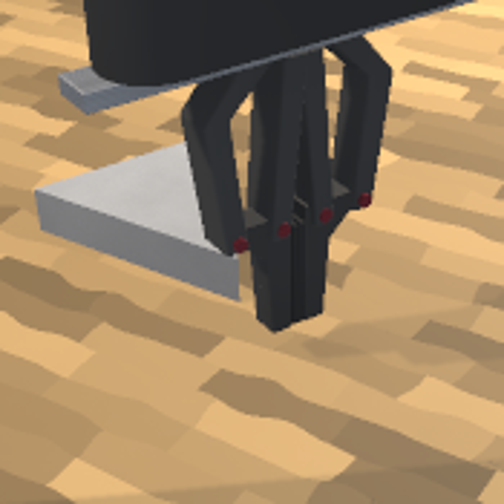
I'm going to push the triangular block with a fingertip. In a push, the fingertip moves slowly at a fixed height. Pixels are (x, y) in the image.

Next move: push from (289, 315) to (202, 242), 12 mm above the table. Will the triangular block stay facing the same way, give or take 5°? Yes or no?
Yes
